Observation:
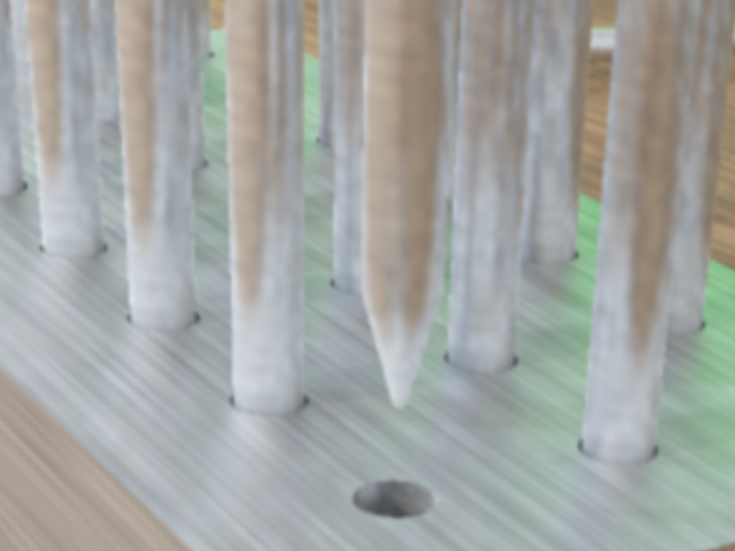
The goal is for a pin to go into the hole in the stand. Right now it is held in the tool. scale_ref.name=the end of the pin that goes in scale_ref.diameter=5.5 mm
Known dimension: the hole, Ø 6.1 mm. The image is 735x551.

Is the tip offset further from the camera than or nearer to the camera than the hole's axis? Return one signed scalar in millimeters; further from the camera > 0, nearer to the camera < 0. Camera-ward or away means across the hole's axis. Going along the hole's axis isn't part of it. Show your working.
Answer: Tip at (399, 405), hole at (394, 498)
Gap along the axis ≈ 7.0 mm
Pushed straight in, it lands at (396, 497)
Its miss has a component of 1.2 px further from the camera
Scale that way ≈ 6.21 px/mm
Offset = 1.2 / 6.21 = 0.2 mm
Answer: 0.2
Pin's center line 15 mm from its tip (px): (404, 189)
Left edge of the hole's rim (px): (352, 497)
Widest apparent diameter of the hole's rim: 85 px
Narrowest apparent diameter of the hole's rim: 37 px
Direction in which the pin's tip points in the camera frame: [-0.05, 0.84, 0.55]
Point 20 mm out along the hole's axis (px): (402, 220)
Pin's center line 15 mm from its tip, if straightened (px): (404, 189)
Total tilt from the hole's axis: 0°
